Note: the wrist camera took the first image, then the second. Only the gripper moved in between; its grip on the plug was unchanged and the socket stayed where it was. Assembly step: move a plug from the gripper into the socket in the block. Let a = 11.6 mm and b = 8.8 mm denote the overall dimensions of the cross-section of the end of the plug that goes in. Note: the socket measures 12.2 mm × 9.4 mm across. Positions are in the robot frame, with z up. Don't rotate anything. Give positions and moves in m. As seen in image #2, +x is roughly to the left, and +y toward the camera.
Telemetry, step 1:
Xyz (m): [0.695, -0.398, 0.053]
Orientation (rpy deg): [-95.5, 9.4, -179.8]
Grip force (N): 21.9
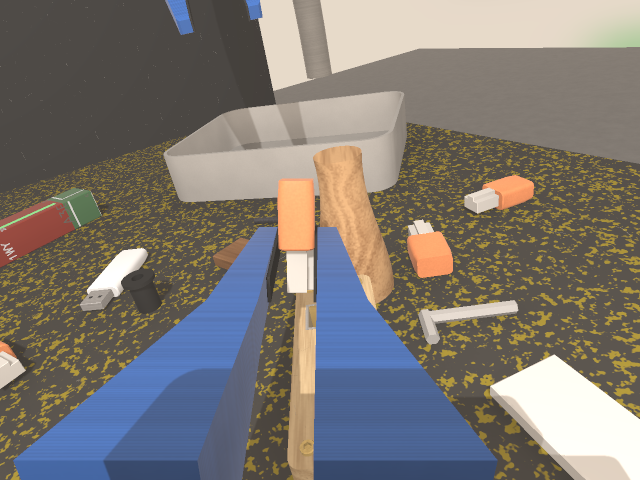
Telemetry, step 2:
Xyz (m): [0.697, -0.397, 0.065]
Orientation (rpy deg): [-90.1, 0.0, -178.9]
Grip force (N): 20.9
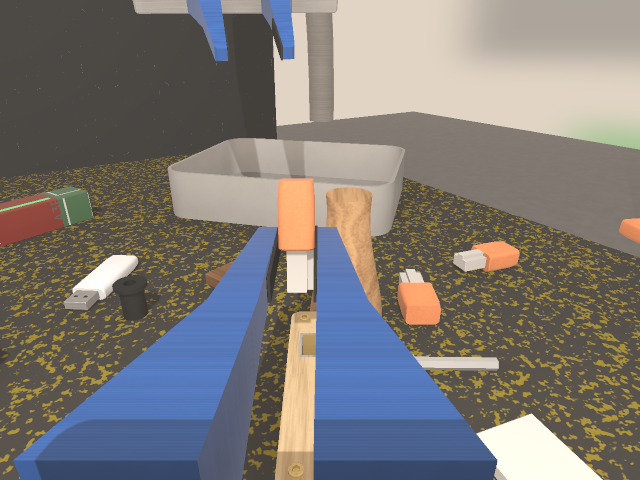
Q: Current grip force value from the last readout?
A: 20.9 N

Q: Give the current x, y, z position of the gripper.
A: [0.697, -0.397, 0.065]

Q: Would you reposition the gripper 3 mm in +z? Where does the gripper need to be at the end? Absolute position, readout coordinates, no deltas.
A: [0.697, -0.397, 0.068]

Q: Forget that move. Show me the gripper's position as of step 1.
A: [0.695, -0.398, 0.053]
